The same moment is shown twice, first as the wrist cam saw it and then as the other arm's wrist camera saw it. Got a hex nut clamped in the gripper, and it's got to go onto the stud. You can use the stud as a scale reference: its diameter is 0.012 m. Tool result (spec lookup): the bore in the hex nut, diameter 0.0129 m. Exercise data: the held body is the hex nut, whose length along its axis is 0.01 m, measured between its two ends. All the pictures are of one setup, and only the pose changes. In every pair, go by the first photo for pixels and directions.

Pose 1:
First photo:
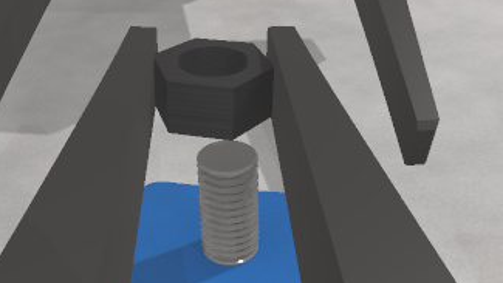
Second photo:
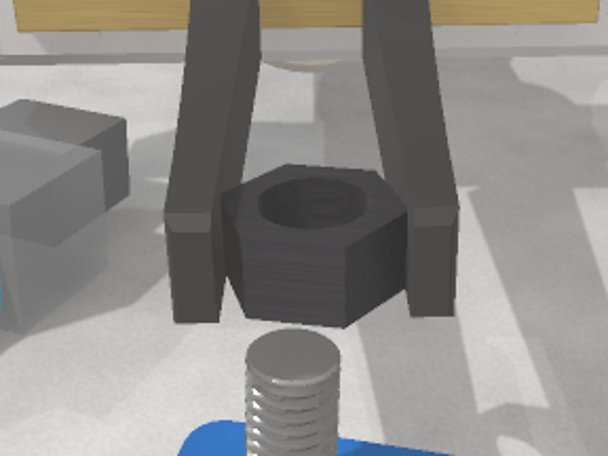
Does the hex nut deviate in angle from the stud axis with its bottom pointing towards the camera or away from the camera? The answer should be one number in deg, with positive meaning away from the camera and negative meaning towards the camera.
-1

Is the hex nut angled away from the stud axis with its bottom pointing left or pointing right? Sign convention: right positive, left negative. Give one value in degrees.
-3

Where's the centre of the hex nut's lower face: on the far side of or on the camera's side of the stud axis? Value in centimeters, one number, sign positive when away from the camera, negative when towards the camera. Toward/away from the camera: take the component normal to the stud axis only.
-0.02

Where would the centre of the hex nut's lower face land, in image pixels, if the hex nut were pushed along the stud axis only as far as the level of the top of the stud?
[214, 156]

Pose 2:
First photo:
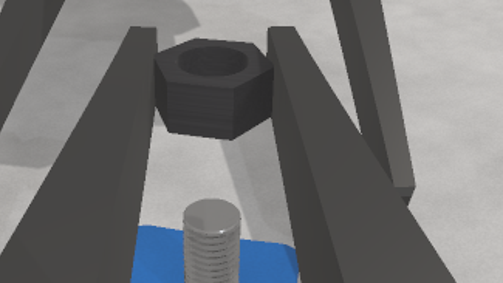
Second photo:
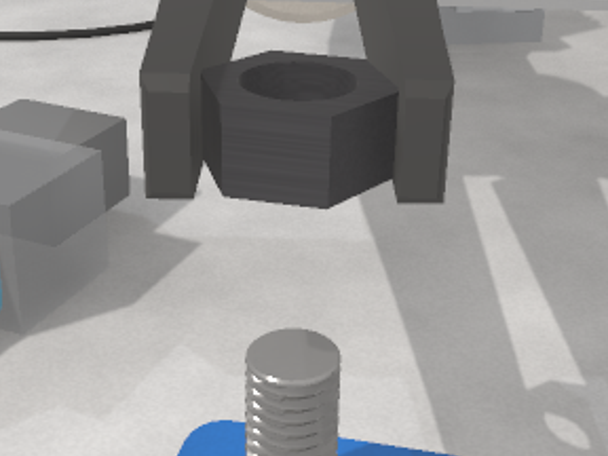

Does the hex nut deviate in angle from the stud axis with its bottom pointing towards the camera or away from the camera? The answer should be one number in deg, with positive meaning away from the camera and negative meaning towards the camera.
0

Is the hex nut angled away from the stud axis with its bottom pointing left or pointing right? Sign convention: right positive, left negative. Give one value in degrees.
0

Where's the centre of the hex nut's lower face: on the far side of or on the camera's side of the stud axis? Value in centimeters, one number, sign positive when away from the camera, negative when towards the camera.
0.00

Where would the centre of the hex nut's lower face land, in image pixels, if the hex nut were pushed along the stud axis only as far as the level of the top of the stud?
[211, 214]
